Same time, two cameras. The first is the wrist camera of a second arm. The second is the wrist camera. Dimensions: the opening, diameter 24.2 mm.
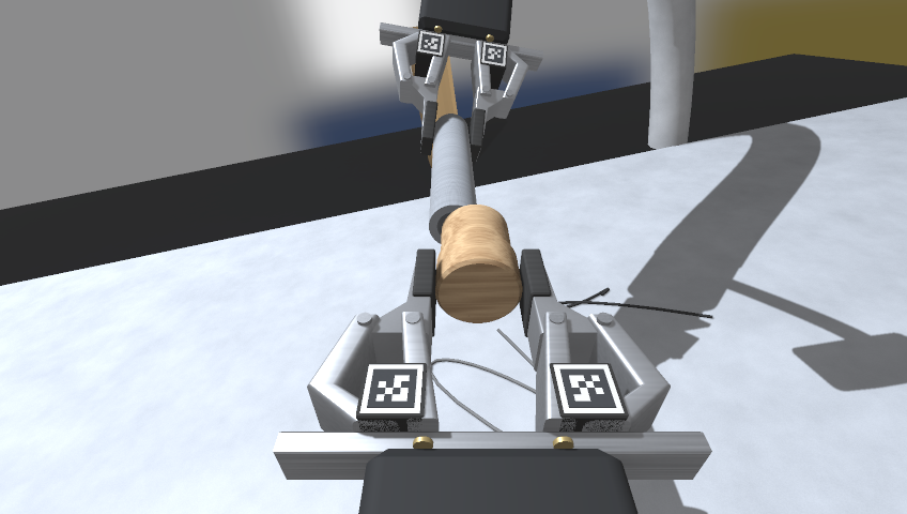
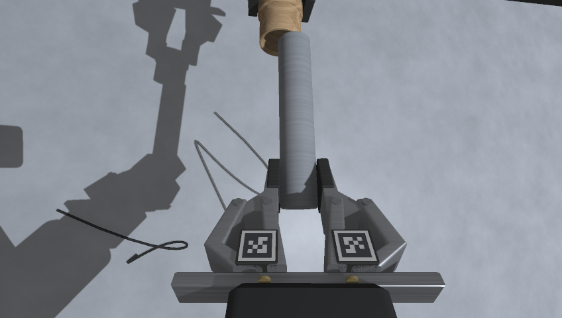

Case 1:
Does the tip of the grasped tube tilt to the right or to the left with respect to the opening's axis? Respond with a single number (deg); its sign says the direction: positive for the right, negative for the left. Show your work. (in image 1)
Tip at (453, 226)
50 mm back along its center line: (452, 176)
If it were straight, that would be at (453, 175)
The difference has a component of 1.5 px to the left
At about 1.85 px/mm, that's 1.5 / 1.85 = 0.8 mm
Its rear end leans asin(0.8 / 50) = 1° that way, so its tip points to the right
Final answer: 1
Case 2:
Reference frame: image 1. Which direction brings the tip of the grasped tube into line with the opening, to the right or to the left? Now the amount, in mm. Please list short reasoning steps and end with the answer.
Tip at (453, 226), opening at (474, 233)
Gap along the axis ≈ 0.4 mm
Pushed straight in, it lands at (453, 227)
Its miss has a component of 20.5 px to the left
Scale that way ≈ 2.22 px/mm
Offset = 20.5 / 2.22 = 9.2 mm
Final answer: right, 9.2 mm
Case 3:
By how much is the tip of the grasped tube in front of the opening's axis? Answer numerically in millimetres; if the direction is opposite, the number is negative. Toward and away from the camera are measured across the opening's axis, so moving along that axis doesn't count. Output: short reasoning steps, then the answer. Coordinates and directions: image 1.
Image 1: tip at (453, 226), opening at (474, 233)
Image 2: tip at (294, 42), opening at (280, 43)
Let g be the gap along the axis, d the offset away from image 1's camera, and s the offset to the right in image 1
s ≈ -9.3 mm
In image 1 it looks 3.5 mm out along the axis: 0.57 g - 0.82 d - 0.03 s = 3.5
In image 2 it looks -0.8 mm out along the axis: 0.79 g + 0.6 d - 0.12 s = -0.8
Solving: g = 0.4 mm, d = -3.7 mm
Final answer: 3.7
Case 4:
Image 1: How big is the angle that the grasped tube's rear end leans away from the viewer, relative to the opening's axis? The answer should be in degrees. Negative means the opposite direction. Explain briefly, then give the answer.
Tip at (453, 226)
50 mm back along its center line: (452, 176)
If it were straight, that would be at (453, 175)
The difference has a component of 0.8 px away from the viewer
At about 1.68 px/mm, that's 0.8 / 1.68 = 0.5 mm
Its rear end leans asin(0.5 / 50) = 1° that way, so its tip points toward the viewer
Final answer: 1
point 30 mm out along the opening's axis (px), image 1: (472, 199)
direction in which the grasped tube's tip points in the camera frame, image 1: [0.02, 0.60, -0.80]
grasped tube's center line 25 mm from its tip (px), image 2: (295, 73)
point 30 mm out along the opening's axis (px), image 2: (280, 80)
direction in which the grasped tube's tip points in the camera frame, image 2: [-0.02, -0.97, 0.25]
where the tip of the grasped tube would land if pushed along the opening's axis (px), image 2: (294, 41)
